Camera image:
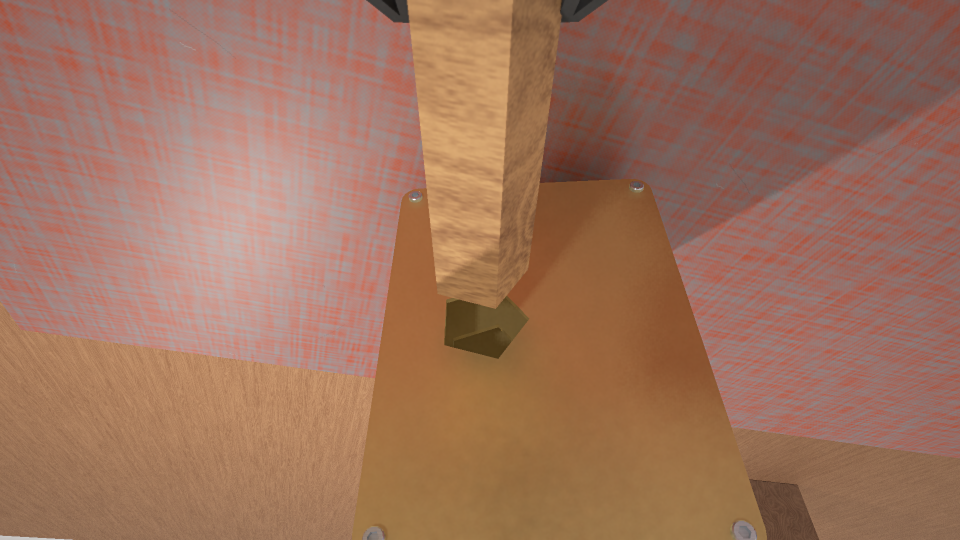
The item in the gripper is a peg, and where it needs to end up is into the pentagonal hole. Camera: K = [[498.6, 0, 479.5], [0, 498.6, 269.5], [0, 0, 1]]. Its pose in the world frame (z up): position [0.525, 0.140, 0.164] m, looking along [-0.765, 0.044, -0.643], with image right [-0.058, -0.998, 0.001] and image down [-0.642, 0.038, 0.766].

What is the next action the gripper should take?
Tilt the peg's tail end 3.6 degrees to the left, pivoting on its leading end. Move the peg 5.6 mm toward the viewer. Then slide it straight in.

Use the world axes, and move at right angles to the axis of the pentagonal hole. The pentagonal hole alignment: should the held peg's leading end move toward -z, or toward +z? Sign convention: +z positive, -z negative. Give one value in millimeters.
+5.6

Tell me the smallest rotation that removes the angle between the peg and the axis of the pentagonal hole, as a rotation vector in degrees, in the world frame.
[0, 2, 4]

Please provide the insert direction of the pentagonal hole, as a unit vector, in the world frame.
[-1.00, 0.00, 0.00]

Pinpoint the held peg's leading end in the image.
(478, 269)

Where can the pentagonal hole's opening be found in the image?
(482, 320)

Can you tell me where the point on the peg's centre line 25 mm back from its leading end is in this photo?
(479, 208)

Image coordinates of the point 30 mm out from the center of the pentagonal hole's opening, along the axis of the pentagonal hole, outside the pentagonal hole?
(476, 256)

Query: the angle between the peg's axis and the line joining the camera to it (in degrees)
38.4

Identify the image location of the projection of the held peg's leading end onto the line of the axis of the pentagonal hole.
(479, 284)

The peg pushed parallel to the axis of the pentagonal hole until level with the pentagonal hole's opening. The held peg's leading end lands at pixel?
(482, 305)

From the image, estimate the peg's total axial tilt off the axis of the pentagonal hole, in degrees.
4.1
